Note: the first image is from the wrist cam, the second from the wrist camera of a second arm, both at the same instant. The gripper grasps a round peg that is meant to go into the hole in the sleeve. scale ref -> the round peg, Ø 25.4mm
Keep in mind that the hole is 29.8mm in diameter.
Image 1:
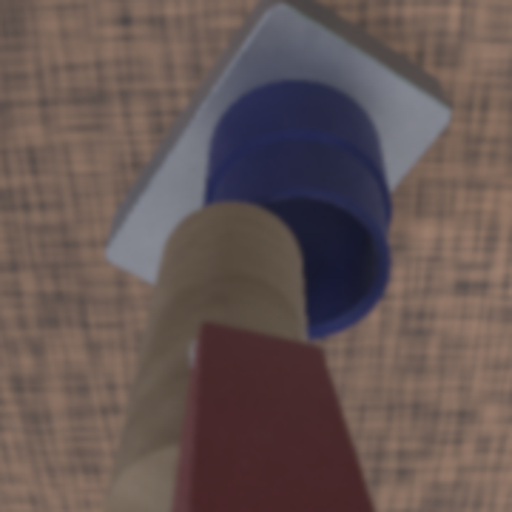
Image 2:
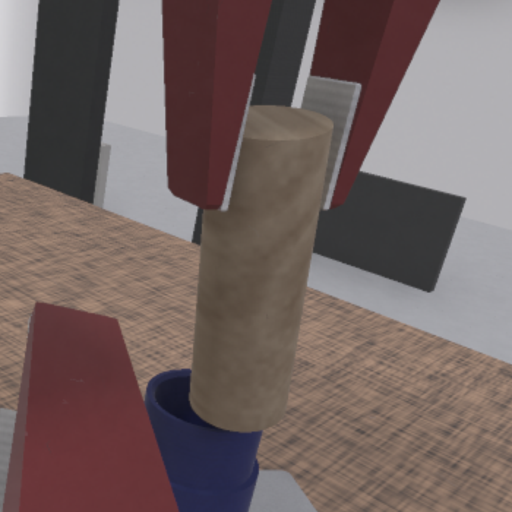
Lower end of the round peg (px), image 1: (230, 268)
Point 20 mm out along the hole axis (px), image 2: (220, 336)
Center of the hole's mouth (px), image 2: (206, 398)
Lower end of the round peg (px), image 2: (237, 400)
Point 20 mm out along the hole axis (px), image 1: (302, 334)
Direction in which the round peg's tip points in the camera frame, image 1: [0.03, -0.48, 0.87]
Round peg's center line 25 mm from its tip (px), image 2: (246, 322)
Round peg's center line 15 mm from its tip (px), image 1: (228, 304)

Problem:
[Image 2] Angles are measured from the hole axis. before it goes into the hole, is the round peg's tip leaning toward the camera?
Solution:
no

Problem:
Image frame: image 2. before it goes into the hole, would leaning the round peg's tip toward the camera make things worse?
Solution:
no
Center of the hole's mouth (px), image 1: (299, 268)
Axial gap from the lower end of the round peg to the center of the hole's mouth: 7.4 mm

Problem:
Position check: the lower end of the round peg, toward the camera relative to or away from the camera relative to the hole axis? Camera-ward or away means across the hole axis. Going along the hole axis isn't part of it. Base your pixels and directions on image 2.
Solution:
Toward

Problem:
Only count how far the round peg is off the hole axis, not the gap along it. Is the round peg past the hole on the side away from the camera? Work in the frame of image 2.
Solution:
No
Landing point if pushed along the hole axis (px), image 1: (232, 245)
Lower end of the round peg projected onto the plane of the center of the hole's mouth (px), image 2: (231, 424)

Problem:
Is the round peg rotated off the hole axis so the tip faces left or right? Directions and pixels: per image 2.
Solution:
Right

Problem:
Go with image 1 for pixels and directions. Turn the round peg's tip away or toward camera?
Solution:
toward

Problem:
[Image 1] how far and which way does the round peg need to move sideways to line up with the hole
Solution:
12.6 mm right

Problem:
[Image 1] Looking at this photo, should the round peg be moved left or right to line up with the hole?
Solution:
It should be moved right.
